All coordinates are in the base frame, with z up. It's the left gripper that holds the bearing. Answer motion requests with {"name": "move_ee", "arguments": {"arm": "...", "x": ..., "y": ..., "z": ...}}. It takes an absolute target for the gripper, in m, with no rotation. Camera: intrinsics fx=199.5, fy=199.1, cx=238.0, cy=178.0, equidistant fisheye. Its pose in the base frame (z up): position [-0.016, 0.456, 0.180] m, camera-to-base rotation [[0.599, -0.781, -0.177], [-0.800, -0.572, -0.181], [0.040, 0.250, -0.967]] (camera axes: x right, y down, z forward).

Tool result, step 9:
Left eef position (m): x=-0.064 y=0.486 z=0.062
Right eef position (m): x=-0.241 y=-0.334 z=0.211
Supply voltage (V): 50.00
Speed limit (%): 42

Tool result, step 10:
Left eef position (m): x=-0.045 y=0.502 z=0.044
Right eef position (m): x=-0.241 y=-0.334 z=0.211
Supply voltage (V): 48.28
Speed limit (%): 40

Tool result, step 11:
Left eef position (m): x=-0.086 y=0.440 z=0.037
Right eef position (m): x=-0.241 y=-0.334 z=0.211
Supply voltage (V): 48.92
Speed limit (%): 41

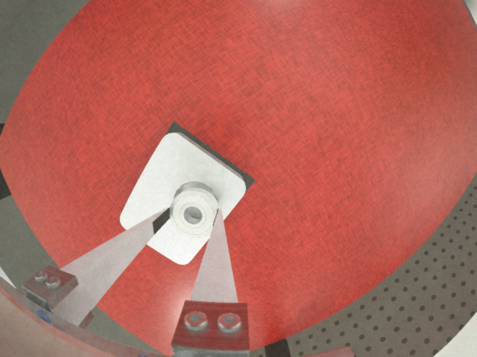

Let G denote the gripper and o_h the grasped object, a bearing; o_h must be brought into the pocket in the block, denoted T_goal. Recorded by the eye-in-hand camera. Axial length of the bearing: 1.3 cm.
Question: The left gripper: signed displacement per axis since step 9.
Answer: x=-0.022 y=-0.046 z=-0.025
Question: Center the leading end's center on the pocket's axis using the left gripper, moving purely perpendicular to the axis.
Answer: {"name": "move_ee", "arguments": {"arm": "left", "x": -0.085, "y": 0.443, "z": 0.037}}
